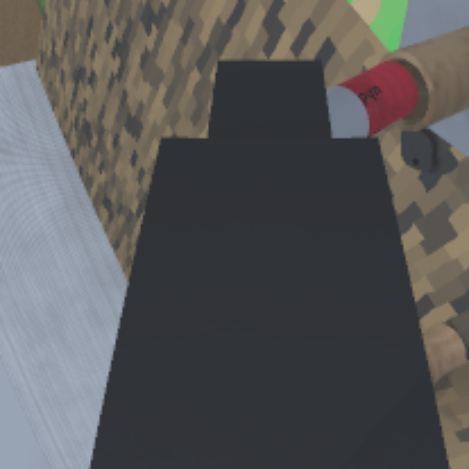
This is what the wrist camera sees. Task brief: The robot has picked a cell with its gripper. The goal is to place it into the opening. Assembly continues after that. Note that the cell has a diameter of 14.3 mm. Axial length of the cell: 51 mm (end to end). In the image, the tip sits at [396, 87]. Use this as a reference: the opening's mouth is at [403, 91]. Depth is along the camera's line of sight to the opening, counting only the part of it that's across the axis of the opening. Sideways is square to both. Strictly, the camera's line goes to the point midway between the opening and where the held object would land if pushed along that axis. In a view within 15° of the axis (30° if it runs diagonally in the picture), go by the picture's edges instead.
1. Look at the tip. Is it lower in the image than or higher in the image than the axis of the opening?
higher
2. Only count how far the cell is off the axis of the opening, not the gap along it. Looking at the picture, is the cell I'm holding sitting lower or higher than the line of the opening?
higher
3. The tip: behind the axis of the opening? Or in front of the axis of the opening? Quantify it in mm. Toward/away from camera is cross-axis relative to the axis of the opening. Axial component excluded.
behind, 0.1 mm
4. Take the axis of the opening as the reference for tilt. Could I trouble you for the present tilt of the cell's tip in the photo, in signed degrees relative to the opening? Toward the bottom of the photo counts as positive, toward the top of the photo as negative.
-6°
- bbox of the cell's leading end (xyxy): [374, 60, 418, 114]
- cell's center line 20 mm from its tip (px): [340, 118]
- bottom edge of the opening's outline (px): [414, 121]
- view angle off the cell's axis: 46°
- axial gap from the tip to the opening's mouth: 1.8 mm
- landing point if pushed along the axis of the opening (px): [401, 85]
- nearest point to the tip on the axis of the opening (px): [398, 93]
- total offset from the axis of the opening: 1.6 mm
